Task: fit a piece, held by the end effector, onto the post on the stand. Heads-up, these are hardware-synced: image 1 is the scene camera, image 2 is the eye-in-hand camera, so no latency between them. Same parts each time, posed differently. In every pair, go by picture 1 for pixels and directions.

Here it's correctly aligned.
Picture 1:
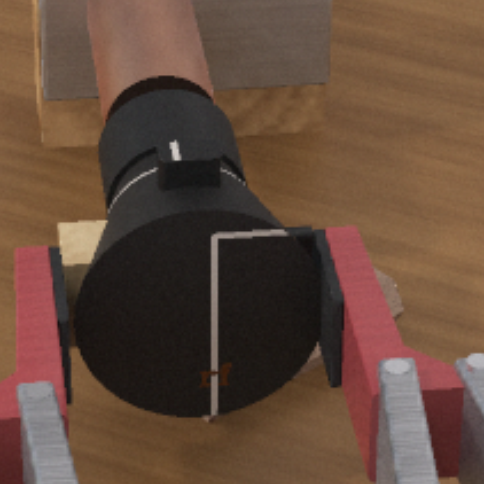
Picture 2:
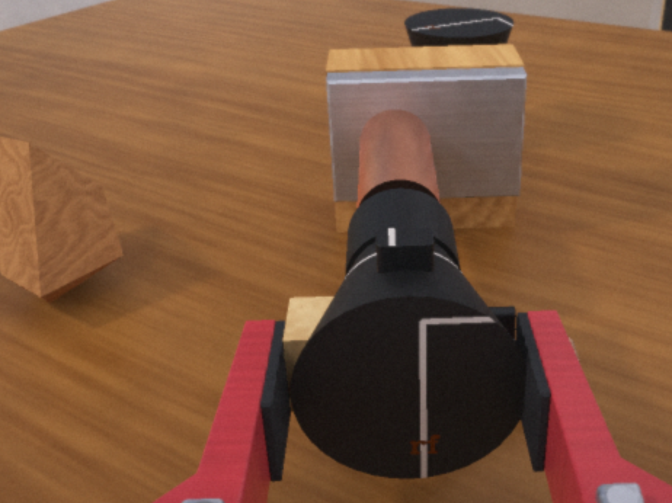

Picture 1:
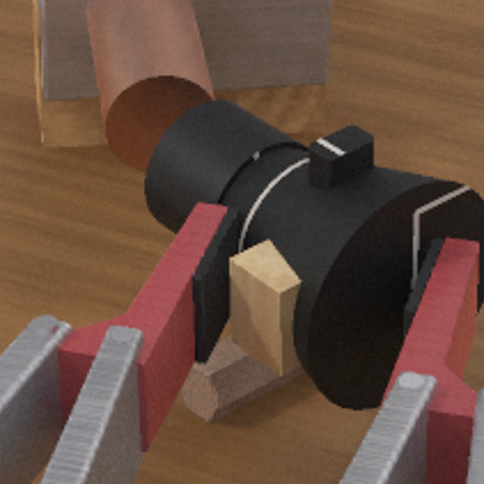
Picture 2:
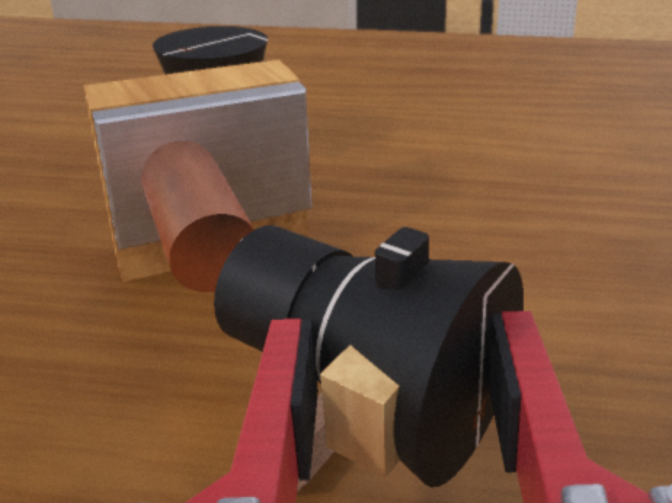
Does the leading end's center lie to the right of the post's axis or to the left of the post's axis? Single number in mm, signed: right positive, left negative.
6.2
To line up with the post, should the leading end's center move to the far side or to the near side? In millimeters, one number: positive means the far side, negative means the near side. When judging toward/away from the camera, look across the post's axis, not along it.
3.0
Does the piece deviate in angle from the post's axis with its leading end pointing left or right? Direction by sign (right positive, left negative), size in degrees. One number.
-32
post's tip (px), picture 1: (162, 125)
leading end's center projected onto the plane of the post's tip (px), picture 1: (187, 108)
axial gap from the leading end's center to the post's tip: 23.4 mm

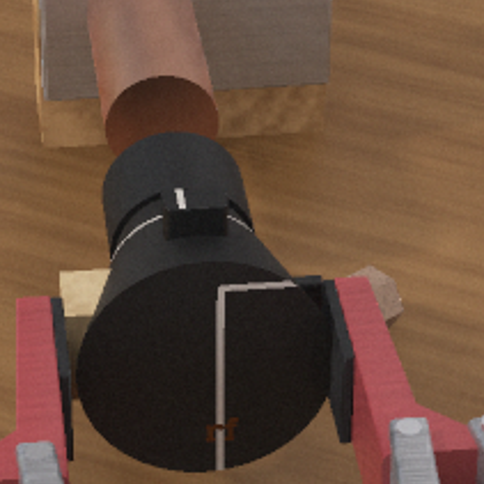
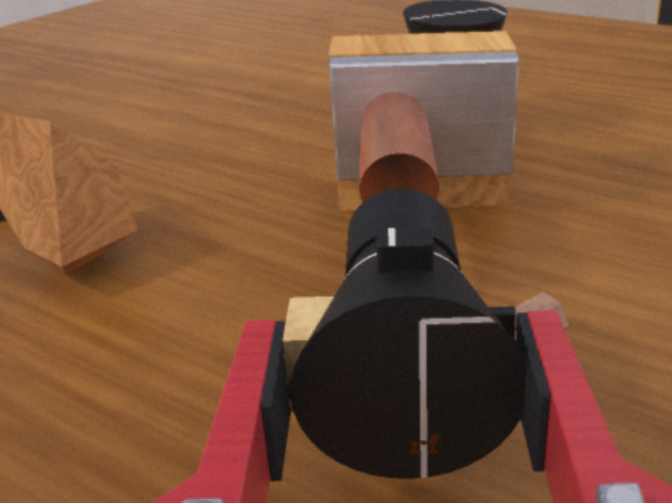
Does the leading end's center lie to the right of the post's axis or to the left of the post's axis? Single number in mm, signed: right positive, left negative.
-0.6
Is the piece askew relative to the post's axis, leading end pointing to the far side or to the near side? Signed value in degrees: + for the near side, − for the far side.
0
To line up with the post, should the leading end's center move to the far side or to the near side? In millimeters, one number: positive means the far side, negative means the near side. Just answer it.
-0.2
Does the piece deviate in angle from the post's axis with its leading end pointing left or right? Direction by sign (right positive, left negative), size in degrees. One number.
0
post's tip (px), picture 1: (162, 125)
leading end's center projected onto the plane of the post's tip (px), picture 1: (159, 126)
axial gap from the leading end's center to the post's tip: 26.6 mm

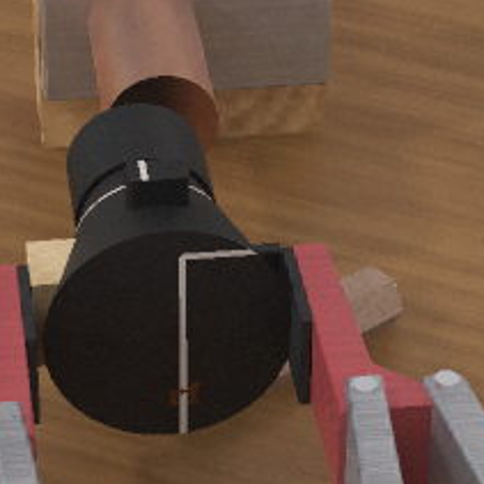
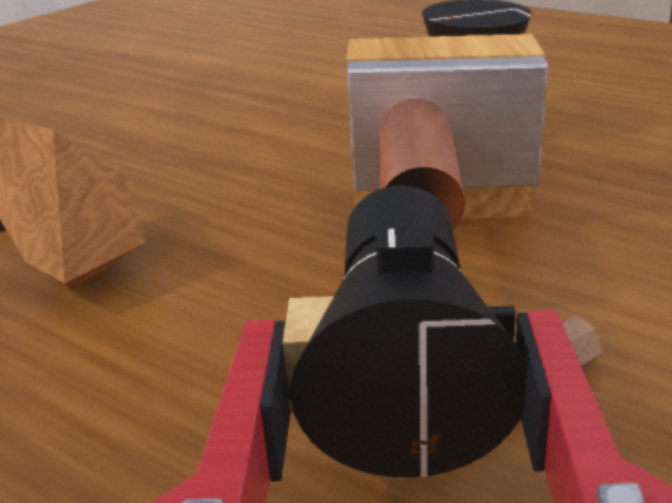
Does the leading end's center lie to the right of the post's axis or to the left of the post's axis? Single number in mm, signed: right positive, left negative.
-7.3
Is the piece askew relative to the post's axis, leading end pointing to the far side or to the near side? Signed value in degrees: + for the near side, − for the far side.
1
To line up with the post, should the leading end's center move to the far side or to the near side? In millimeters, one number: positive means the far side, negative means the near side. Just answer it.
-0.7
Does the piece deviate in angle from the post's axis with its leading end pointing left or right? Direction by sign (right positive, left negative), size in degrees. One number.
-1
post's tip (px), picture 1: (162, 125)
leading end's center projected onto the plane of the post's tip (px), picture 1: (130, 134)
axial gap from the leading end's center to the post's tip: 11.6 mm

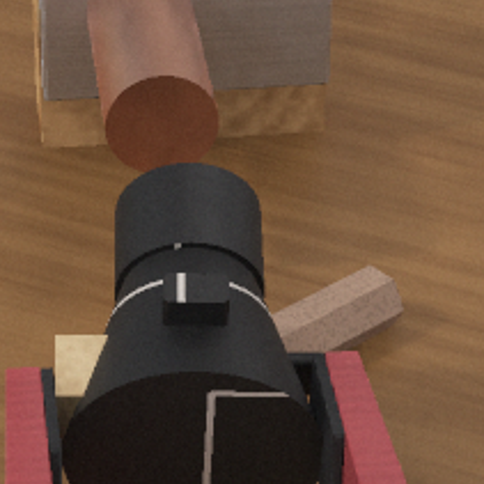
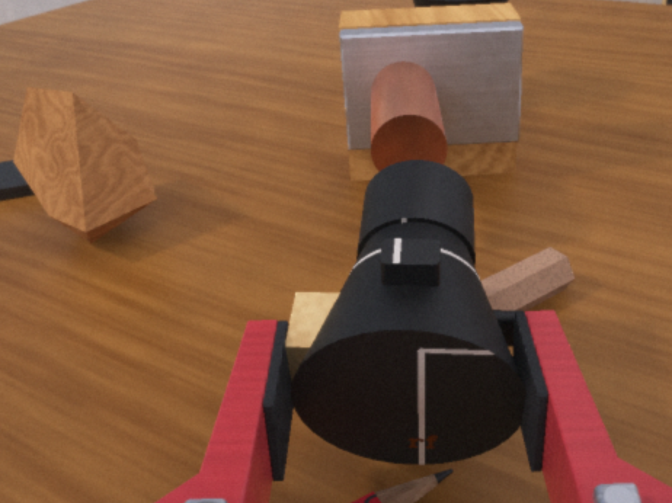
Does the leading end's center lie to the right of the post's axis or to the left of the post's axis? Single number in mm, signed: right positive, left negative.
1.7
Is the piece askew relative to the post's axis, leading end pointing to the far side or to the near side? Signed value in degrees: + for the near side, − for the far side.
12
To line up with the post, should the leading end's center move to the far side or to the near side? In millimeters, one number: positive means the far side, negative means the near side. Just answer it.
3.6
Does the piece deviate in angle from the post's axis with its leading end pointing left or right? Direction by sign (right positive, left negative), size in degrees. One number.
7
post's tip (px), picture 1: (162, 125)
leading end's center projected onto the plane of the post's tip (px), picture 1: (166, 110)
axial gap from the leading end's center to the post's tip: 41.4 mm

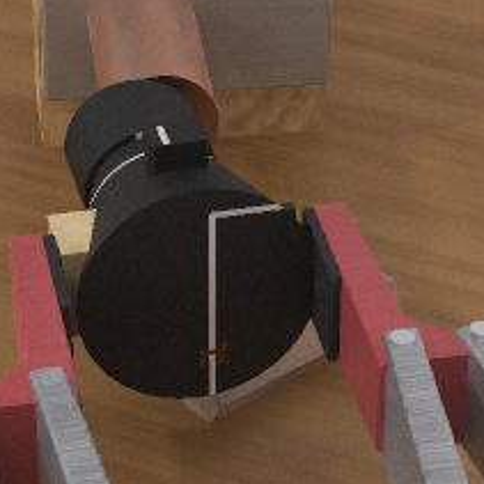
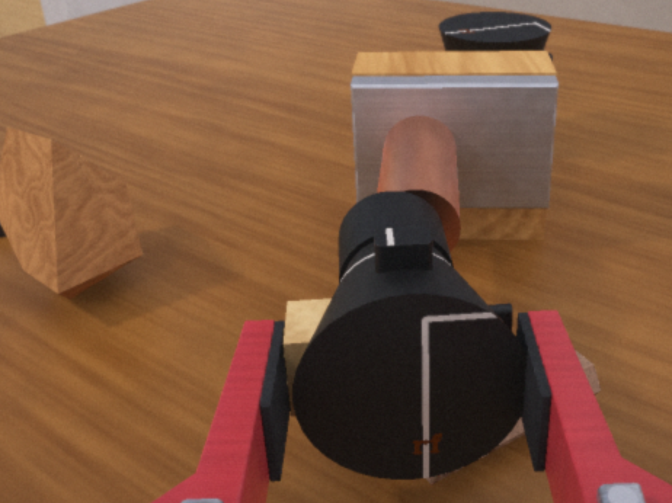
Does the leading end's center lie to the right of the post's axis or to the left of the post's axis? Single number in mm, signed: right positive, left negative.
-7.3
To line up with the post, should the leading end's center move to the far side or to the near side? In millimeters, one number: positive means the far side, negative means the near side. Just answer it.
-0.4
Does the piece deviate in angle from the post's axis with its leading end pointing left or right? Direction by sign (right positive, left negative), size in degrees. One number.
-7
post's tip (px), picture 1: (162, 125)
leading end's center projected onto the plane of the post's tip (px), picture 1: (130, 132)
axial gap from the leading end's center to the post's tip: 2.6 mm
